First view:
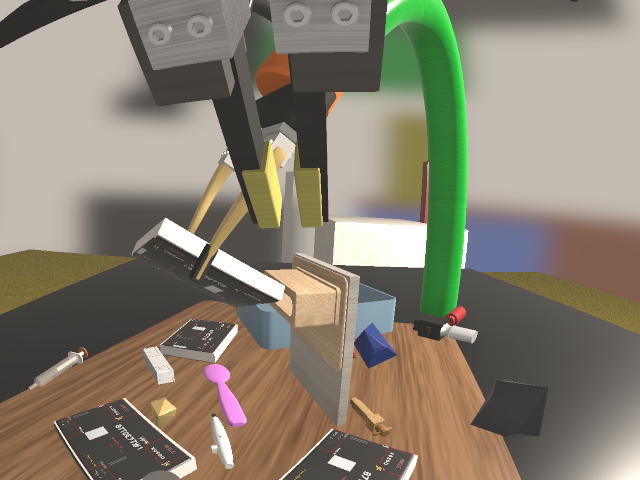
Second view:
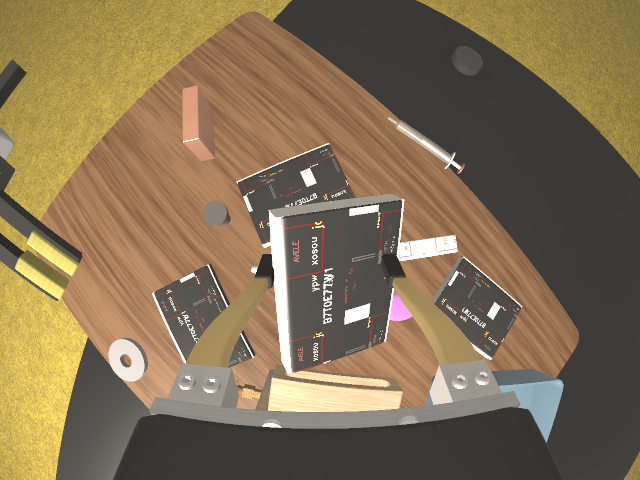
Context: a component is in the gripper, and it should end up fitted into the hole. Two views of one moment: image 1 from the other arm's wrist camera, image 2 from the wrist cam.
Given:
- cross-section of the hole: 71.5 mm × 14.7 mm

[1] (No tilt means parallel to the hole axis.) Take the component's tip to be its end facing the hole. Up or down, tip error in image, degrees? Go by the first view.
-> Down 25°
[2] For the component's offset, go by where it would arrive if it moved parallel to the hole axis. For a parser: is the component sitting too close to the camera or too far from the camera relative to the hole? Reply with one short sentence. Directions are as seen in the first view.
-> It is too close to the camera.
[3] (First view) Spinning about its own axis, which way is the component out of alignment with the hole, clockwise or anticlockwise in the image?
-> It's out anticlockwise.
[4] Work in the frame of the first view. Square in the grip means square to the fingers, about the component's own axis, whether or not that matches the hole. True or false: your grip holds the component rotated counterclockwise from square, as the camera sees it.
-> True
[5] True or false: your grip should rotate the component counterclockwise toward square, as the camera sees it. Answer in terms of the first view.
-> False
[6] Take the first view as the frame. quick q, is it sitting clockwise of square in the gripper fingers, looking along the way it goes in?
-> no
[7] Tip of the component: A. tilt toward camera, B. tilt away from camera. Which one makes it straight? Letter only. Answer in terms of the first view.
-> A
